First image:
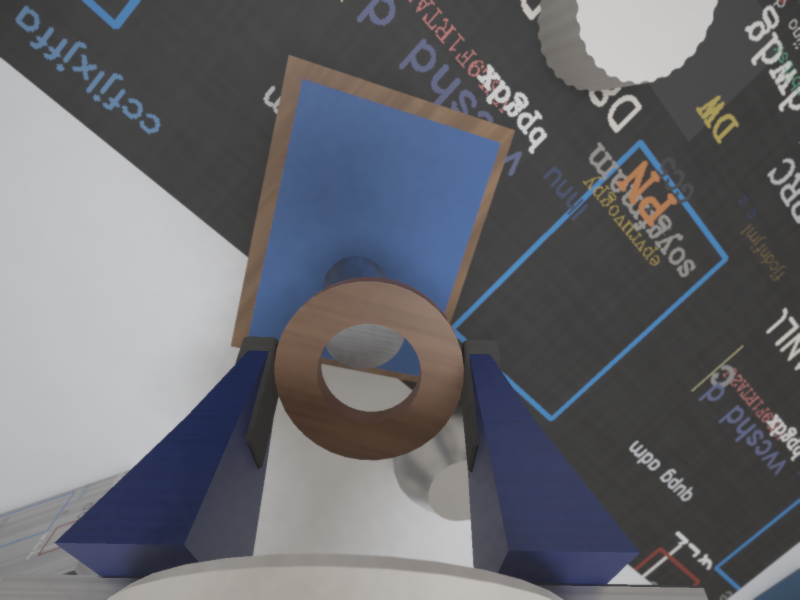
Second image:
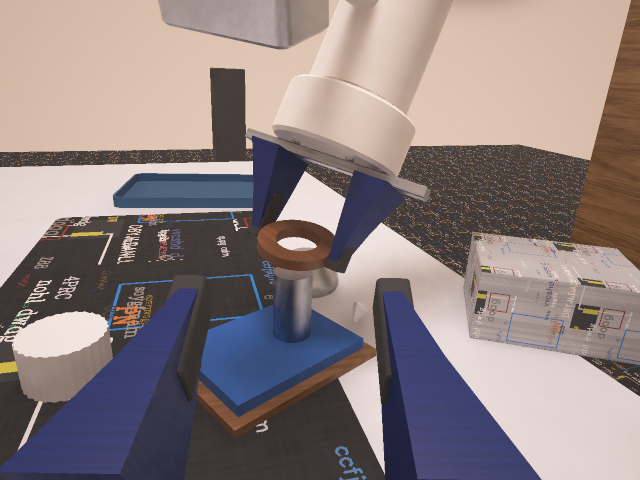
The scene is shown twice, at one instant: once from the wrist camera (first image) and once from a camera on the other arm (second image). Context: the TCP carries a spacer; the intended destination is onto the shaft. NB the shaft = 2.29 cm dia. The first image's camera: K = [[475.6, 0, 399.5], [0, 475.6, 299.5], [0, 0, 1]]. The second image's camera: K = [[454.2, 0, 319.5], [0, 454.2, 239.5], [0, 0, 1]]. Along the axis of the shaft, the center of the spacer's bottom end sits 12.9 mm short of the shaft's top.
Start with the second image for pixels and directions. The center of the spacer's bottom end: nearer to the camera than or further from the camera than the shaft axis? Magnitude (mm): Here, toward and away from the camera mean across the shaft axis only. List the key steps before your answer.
The second image: leading end at [296, 248], shaft at [293, 271]
The first image: leading end at [370, 365], shaft at [364, 331]
Let g be the gap along the axis, d the offset away from the second image's camera, and s the offset to the right in the second image
s ≈ 1.6 mm
In the second image it looks 13.2 mm out along the axis: 0.91 g + 0.42 d = 13.2
In the first image it looks 8.7 mm out along the axis: 0.39 g + 0.84 d + 0.37 s = 8.7
Solving: g = 12.8 mm, d = 3.7 mm
Final answer: further, 3.7 mm
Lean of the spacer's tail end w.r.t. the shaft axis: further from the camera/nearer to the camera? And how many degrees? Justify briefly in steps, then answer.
Leading end at [296, 248]
10 mm back along its center line: [298, 233]
If it were straight, that would be at [297, 232]
The difference has a component of 1.1 px nearer to the camera
At about 0.6 px/mm, that's 1.1 / 0.6 = 1.8 mm
Its tail end leans asin(1.8 / 10) = 10° that way, so its leading end points further from the camera
Final answer: nearer, 10°
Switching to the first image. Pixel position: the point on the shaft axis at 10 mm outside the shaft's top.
[367, 346]
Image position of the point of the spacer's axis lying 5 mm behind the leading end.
[369, 372]
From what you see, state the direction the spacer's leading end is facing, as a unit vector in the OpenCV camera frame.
[0.01, -0.21, 0.98]
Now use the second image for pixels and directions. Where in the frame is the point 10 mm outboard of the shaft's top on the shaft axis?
[293, 255]
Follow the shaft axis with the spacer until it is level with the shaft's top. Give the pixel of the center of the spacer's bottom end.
[296, 268]
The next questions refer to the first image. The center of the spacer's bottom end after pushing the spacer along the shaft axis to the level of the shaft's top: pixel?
[366, 344]
